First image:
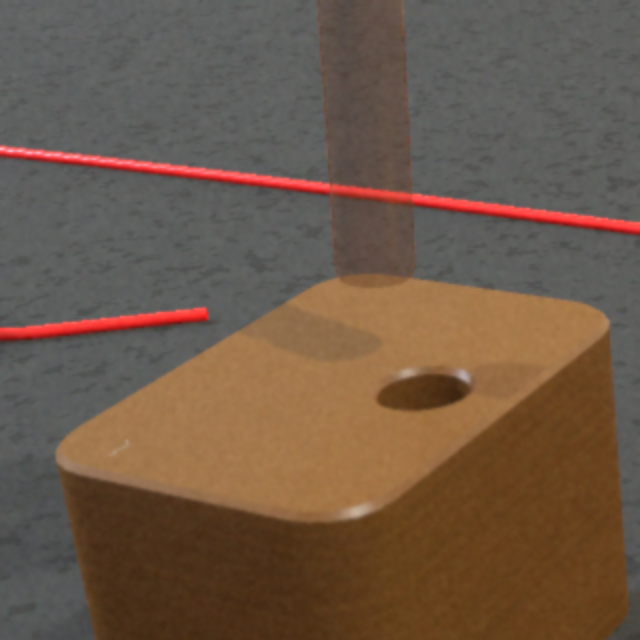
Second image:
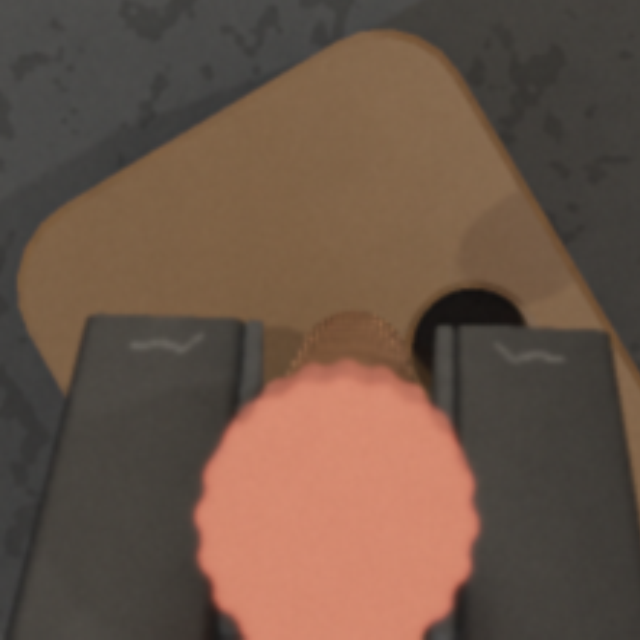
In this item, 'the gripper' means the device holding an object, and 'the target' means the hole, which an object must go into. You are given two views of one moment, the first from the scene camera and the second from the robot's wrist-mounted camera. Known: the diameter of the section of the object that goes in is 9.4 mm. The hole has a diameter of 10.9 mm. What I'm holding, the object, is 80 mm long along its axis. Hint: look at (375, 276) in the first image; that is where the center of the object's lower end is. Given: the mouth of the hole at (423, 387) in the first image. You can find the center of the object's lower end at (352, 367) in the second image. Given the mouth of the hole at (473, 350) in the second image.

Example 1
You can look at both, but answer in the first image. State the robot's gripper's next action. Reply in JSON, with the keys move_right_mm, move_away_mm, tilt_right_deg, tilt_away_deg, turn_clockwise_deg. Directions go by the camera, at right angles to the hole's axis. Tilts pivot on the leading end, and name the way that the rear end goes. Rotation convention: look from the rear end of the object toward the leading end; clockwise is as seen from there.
{"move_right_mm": 3.9, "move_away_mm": -9.9, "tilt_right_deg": -4, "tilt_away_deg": -2, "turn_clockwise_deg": 0}
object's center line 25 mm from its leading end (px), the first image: (363, 63)
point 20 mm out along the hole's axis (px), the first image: (403, 223)
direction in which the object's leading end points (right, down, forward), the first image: [0.01, 0.91, 0.42]
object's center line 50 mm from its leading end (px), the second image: (345, 438)
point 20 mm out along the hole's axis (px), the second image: (488, 388)
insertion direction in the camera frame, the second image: [-0.05, 0.11, 0.99]
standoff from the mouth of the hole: 10.5 mm
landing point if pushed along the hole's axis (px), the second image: (353, 349)
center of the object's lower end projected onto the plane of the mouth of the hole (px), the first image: (386, 358)
